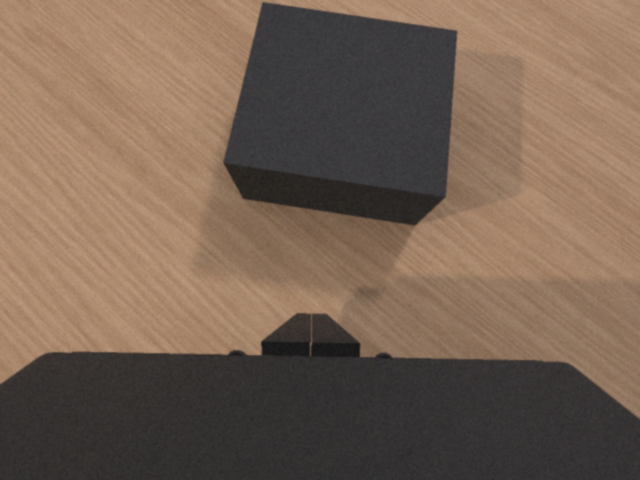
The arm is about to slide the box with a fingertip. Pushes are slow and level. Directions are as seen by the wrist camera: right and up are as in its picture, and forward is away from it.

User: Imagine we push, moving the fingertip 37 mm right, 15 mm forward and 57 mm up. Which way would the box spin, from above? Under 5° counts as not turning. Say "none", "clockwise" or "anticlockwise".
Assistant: anticlockwise

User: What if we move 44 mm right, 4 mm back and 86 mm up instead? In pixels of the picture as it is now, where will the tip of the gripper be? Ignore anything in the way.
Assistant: [429, 89]

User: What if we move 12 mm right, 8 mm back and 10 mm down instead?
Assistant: [344, 351]

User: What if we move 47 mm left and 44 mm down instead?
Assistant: [189, 433]
